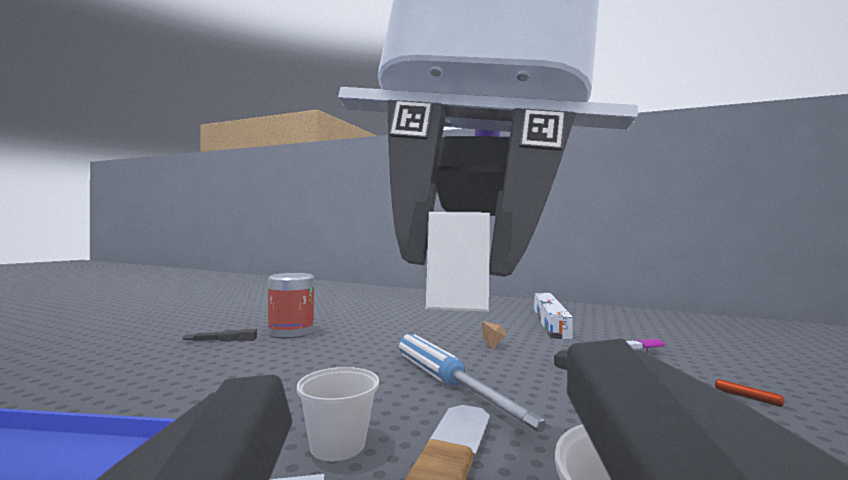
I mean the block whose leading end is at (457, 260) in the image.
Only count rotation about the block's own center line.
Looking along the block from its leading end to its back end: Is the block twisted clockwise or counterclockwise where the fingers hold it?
counterclockwise
